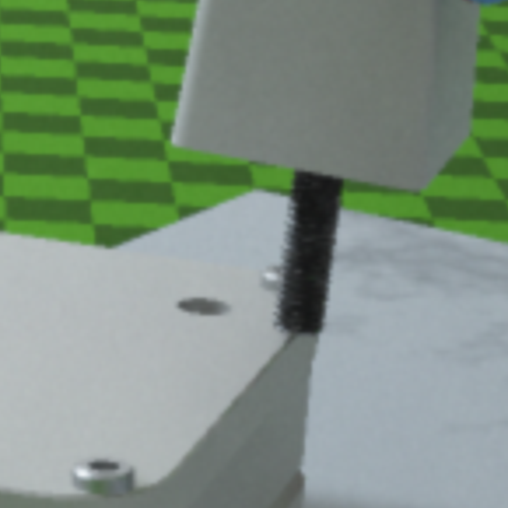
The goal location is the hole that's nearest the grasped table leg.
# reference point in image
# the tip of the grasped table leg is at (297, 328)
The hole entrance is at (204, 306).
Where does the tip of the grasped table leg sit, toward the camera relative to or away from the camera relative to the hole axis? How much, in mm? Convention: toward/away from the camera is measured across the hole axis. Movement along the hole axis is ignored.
Toward, 9 mm
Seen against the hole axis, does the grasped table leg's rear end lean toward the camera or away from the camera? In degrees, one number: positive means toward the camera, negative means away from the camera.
+2
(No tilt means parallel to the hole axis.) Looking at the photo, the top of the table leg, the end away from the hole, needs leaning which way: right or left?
left
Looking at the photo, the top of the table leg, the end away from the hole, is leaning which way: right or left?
right
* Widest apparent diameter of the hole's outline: 56 px
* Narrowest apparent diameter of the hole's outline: 16 px
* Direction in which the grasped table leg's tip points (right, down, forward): [-0.11, 0.91, 0.41]
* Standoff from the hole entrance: 1 mm
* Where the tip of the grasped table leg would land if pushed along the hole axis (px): (297, 336)
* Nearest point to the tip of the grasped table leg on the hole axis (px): (205, 298)
